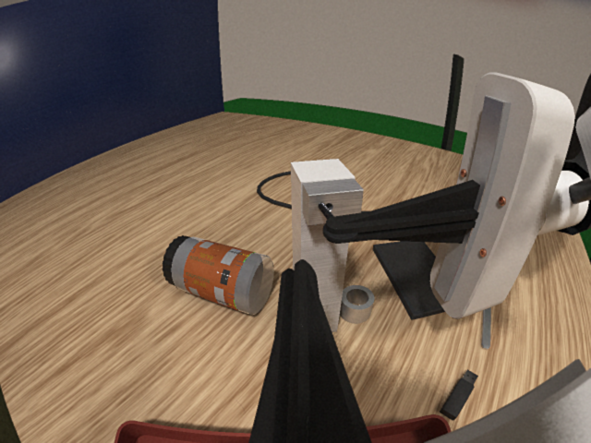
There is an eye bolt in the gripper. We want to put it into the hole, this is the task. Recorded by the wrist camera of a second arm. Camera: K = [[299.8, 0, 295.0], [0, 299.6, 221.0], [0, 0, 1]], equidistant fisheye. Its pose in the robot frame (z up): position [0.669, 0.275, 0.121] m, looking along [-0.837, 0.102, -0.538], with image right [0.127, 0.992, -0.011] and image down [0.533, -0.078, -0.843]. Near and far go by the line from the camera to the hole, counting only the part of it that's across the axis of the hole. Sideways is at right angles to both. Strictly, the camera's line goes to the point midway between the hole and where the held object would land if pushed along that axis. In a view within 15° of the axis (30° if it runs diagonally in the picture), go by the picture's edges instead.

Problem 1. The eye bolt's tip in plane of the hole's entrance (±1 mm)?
yes

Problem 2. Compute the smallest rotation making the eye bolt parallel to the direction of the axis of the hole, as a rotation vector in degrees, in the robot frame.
[0, 0, -5]

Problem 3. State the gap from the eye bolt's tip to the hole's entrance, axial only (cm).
0.03 cm

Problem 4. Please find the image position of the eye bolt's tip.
(321, 205)

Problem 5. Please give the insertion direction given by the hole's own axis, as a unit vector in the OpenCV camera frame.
[-0.20, -0.53, 0.83]

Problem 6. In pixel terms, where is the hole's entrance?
(328, 207)

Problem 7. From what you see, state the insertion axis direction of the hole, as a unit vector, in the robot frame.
[-1.00, -0.07, 0.00]

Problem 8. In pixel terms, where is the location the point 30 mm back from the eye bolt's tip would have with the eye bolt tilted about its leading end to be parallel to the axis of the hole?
(338, 237)

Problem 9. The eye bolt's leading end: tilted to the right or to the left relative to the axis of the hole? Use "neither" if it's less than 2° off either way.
left

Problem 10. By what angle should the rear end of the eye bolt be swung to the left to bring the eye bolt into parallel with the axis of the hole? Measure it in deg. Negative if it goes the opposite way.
5

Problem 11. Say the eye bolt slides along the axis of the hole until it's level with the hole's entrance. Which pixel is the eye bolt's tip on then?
(321, 205)

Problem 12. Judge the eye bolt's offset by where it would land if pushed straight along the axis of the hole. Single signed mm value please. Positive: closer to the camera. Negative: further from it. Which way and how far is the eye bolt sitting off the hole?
3.7

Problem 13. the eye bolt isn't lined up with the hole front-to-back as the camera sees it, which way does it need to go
back, away from the camera

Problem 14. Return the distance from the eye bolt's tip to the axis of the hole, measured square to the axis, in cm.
0.48 cm
